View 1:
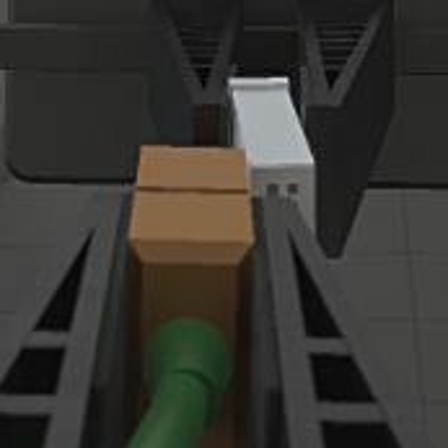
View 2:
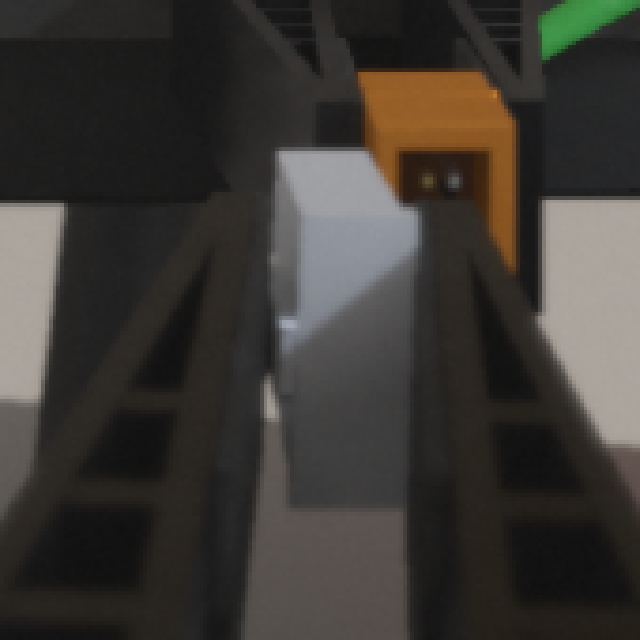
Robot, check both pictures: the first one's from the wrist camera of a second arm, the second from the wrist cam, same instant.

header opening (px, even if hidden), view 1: [190, 240]
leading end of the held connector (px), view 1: [282, 238]
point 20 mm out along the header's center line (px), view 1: [193, 168]
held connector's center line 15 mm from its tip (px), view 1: [267, 180]
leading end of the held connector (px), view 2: [316, 257]
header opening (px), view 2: [443, 257]
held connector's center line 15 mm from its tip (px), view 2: [337, 313]
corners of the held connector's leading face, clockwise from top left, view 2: [276, 149], [365, 150], [357, 366], [266, 367]
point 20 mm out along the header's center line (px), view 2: [474, 342]
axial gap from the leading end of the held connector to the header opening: 0 mm
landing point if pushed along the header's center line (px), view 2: [316, 255]
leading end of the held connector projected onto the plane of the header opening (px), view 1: [282, 240]
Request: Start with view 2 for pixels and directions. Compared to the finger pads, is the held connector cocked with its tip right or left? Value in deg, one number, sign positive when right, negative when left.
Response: -6.5
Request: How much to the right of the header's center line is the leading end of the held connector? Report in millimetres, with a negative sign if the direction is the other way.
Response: -9
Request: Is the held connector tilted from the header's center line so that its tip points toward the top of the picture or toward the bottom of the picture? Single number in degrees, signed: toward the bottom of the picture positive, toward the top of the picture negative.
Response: 1.1
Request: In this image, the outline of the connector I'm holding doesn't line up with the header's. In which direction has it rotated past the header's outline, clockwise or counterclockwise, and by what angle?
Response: Clockwise, 1.8°.
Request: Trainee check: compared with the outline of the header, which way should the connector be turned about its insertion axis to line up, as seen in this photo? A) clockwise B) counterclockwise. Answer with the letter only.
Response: B
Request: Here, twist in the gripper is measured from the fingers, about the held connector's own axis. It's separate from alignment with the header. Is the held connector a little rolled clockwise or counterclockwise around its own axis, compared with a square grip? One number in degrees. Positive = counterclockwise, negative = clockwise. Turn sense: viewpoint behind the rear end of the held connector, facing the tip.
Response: 0.1
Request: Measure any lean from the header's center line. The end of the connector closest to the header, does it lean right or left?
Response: It leans left.
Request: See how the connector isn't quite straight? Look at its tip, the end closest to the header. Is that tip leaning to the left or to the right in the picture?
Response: Left
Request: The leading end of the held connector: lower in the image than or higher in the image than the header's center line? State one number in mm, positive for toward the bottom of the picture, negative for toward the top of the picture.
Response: 0
